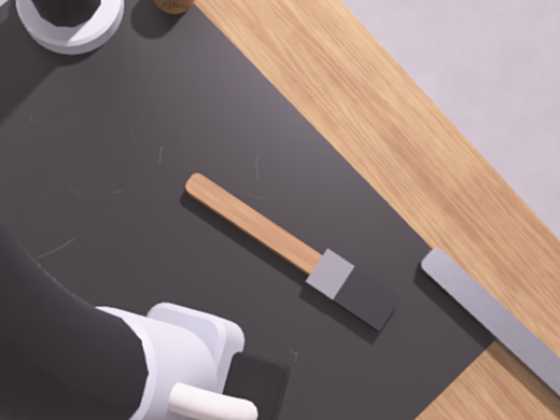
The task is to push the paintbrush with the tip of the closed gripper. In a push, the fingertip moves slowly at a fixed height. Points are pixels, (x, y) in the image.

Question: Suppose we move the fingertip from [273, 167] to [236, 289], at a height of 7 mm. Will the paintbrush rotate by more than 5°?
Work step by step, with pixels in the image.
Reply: In the image, it goes mostly down.
The center of mass is at [301, 256].
The push's line passes left of the center of mass.
Pushing down, left of the center of mass, turns it counterclockwise.
Answer: Yes
